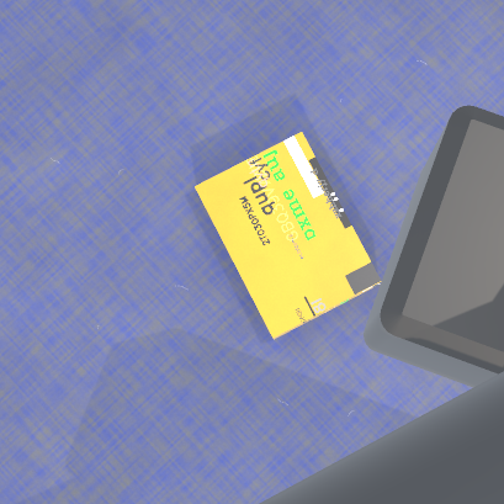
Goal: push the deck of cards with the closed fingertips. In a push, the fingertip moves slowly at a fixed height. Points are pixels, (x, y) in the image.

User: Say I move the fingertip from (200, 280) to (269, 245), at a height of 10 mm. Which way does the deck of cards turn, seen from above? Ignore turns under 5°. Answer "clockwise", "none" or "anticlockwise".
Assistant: none
